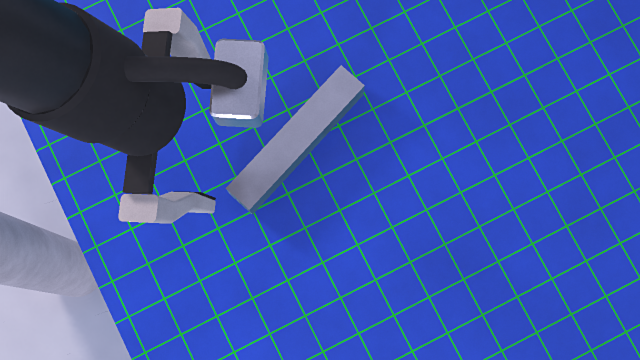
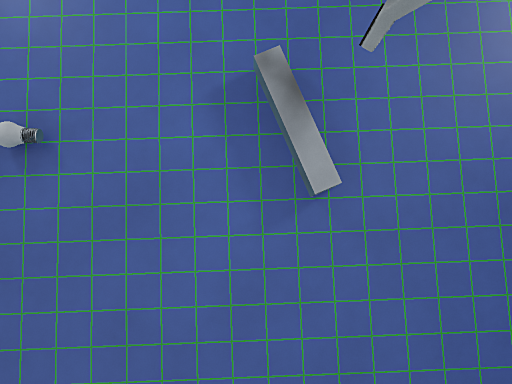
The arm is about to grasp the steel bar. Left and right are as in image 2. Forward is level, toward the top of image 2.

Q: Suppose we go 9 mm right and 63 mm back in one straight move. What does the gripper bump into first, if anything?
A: Nothing
